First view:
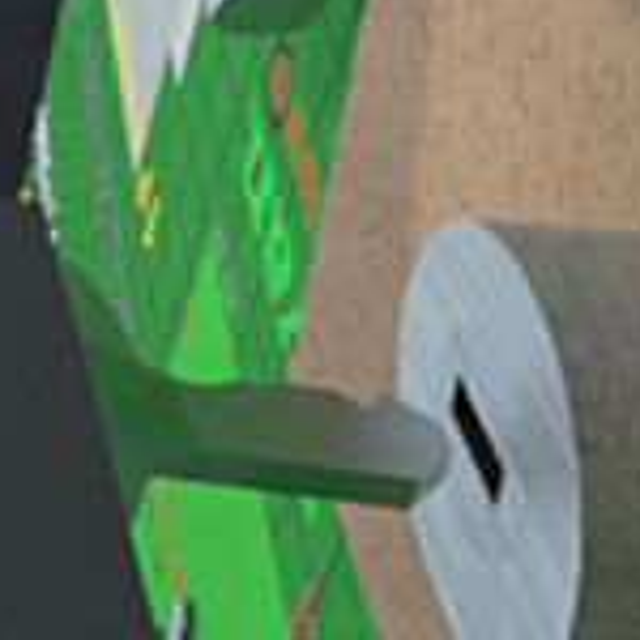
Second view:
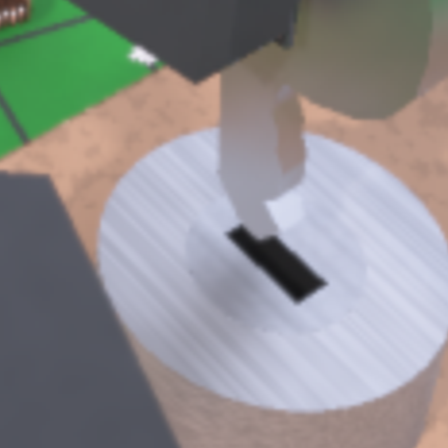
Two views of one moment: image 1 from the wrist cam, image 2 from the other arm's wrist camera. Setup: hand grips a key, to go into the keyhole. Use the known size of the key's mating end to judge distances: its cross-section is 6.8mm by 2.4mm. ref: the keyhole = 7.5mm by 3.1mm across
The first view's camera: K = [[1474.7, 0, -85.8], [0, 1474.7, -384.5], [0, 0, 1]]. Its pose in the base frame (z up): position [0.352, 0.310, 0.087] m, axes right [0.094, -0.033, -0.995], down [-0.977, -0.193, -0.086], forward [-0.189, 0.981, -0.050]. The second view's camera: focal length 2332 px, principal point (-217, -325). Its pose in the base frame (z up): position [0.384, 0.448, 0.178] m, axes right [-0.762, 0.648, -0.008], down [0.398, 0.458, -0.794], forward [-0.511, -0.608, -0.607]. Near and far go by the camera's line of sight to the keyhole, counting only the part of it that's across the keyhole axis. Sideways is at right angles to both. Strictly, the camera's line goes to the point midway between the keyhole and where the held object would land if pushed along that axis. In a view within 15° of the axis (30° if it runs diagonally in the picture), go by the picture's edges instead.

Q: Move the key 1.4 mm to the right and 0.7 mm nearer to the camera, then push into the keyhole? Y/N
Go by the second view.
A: No. Swing the key's rear end 4 degrees to the right and 4 degrees further from the camera, pivoting on its tip. Then make that move, and push it straight in.
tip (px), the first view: (442, 453)
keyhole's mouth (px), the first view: (477, 439)
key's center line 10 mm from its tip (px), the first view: (283, 431)
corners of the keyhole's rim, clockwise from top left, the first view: (459, 371), (507, 471), (496, 512), (449, 410)
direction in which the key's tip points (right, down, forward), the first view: [0.98, 0.18, 0.09]
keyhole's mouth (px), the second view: (275, 259)
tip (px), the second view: (261, 221)
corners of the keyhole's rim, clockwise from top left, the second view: (223, 235), (254, 215), (329, 284), (297, 305)
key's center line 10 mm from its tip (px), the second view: (266, 132)
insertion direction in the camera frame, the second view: [0.01, 0.79, 0.61]
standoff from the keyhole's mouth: 2.8 mm
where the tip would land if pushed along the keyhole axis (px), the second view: (256, 247)
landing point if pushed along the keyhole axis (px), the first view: (488, 456)
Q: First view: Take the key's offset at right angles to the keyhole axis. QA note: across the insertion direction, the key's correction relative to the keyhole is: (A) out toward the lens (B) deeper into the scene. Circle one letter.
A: B
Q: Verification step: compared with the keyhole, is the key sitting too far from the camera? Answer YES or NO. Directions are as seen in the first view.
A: NO
